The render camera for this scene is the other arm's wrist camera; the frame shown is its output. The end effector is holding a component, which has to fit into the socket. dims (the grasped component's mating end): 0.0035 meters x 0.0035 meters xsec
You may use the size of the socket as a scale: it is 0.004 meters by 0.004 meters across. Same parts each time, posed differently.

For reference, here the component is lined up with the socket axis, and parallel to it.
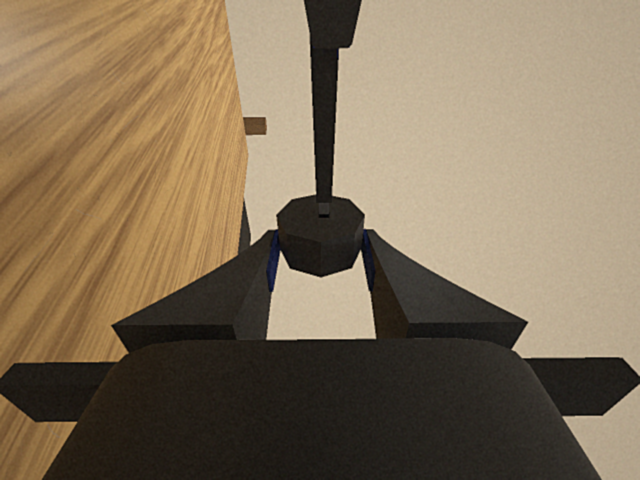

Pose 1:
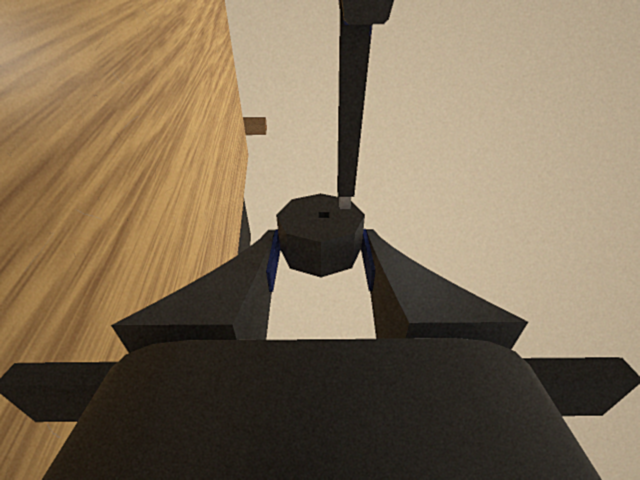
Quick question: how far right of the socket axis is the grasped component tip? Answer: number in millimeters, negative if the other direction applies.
7

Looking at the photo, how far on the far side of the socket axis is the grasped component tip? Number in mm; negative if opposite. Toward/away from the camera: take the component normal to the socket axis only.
-4

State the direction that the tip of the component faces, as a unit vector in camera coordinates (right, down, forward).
[-0.01, 0.80, 0.60]

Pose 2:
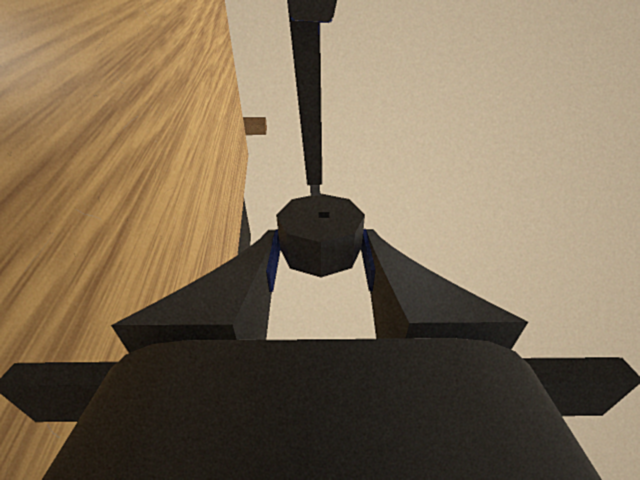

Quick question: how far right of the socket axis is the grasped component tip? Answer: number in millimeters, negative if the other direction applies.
-3

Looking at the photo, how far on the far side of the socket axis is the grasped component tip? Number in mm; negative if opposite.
4

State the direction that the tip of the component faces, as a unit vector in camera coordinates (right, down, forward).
[0.03, 0.73, 0.68]

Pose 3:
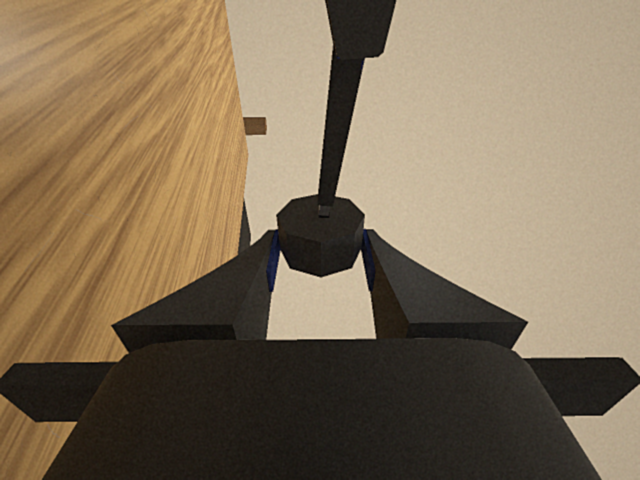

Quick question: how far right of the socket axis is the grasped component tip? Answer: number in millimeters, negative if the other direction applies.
0

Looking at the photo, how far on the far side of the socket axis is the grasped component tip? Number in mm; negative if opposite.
-1

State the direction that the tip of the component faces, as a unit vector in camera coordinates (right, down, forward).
[-0.12, 0.68, 0.73]

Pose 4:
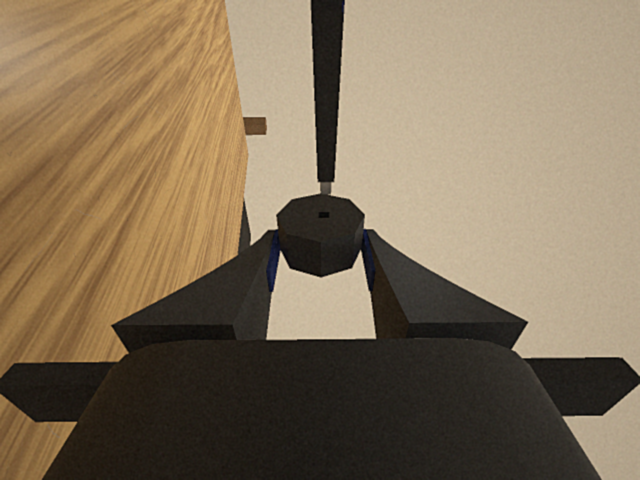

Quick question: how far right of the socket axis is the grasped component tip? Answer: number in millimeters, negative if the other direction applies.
1

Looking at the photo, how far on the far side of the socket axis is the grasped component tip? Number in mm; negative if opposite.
-3

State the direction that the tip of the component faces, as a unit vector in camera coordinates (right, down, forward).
[0.00, 0.73, 0.68]
